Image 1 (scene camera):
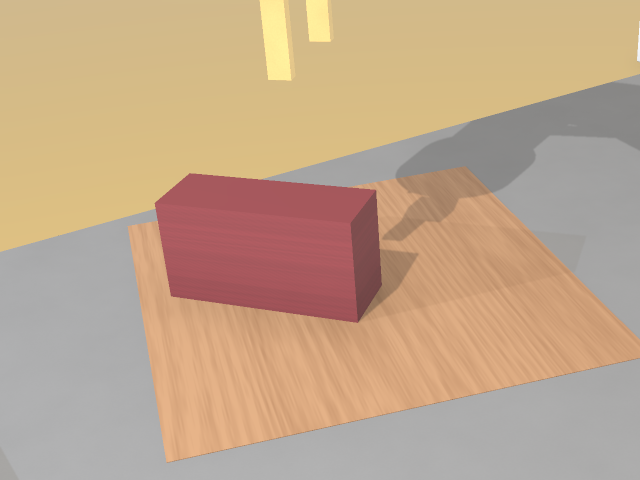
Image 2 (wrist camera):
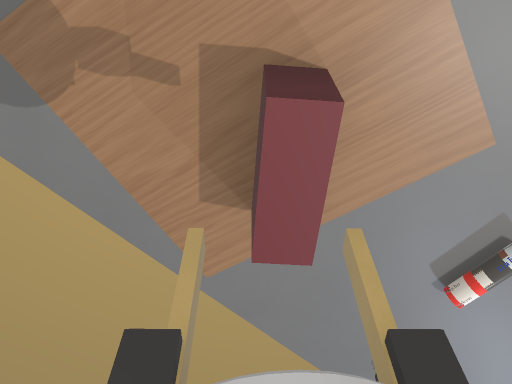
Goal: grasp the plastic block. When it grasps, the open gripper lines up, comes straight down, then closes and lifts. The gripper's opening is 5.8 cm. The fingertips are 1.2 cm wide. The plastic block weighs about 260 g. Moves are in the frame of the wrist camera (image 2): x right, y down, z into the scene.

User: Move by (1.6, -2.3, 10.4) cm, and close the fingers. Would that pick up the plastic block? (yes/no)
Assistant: yes
